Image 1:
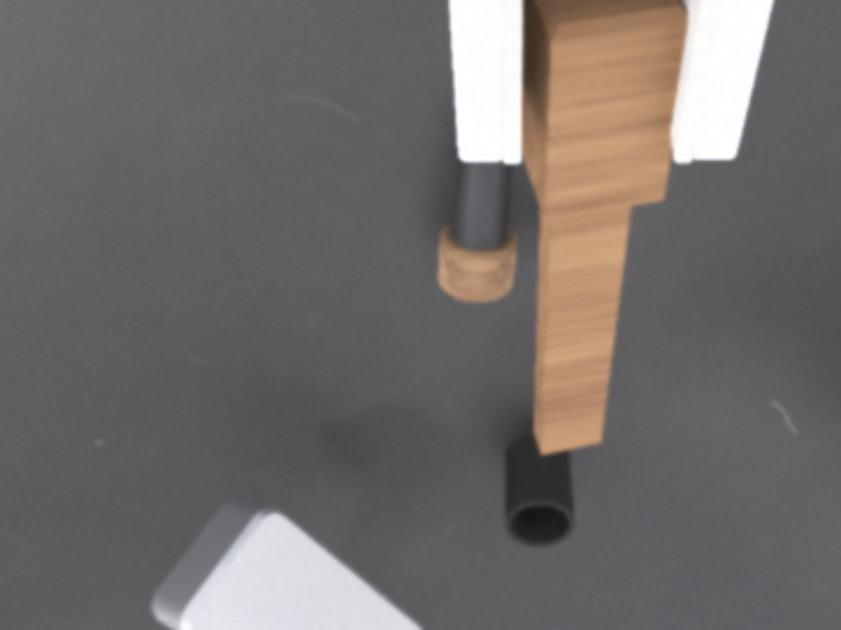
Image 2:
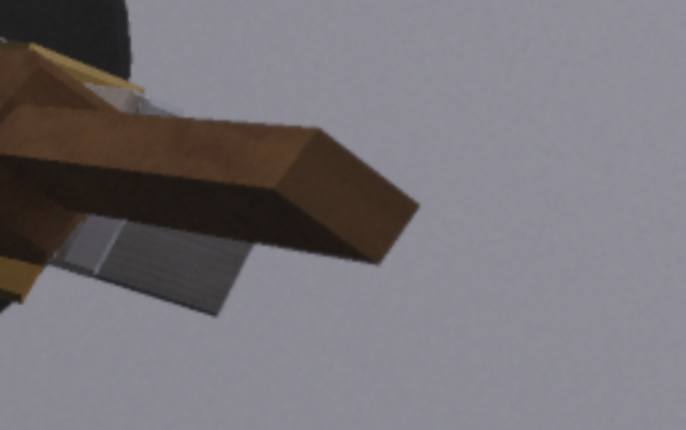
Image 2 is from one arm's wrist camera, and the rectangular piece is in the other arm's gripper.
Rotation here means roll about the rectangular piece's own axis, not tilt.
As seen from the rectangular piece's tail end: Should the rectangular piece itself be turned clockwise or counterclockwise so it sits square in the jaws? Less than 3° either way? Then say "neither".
Clockwise

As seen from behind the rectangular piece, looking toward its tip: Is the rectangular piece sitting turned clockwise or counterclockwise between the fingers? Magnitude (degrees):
13° counterclockwise

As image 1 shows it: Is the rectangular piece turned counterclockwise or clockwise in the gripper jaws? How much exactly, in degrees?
13° counterclockwise
